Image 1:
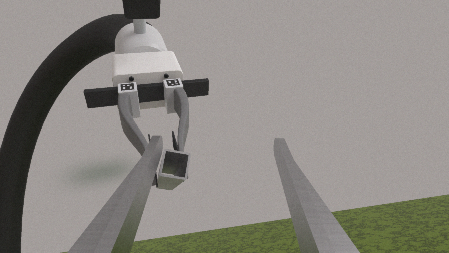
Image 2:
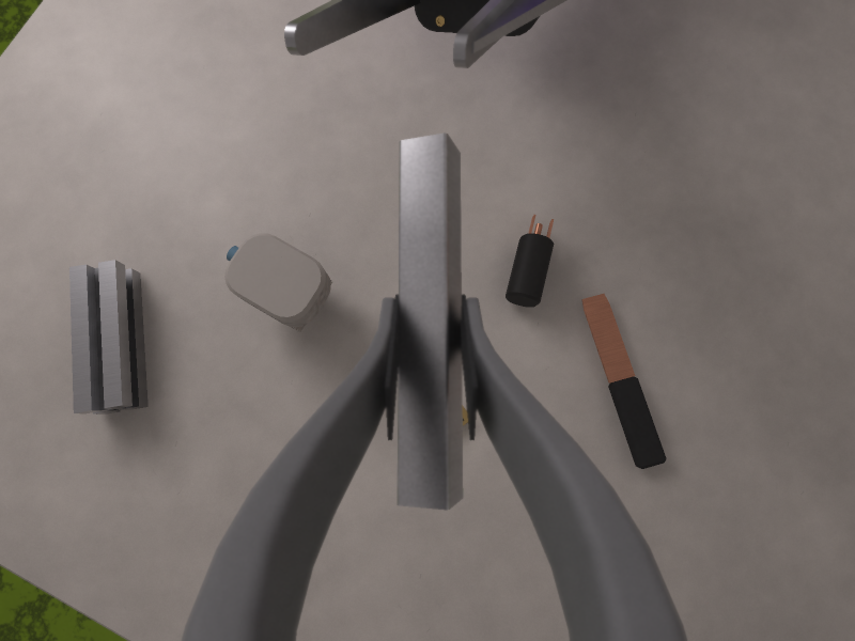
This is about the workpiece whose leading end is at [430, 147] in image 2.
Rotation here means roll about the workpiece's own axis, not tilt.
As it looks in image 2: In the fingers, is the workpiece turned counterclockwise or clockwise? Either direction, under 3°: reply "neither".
counterclockwise
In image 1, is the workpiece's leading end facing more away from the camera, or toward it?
toward
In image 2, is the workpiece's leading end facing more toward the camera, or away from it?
away
